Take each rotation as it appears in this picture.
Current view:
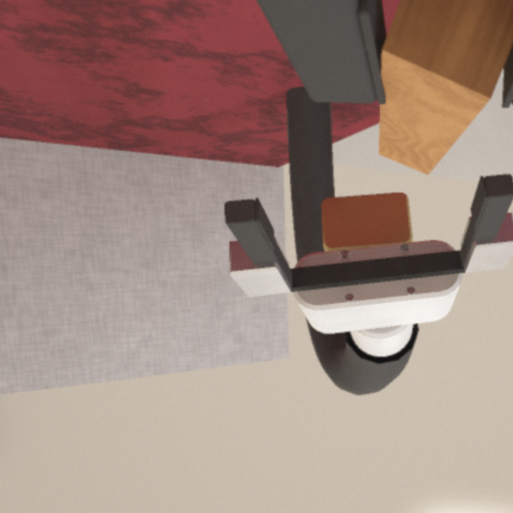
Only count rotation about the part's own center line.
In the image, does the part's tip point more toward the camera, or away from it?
Away

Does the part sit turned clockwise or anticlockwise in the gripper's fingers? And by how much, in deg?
20 degrees clockwise
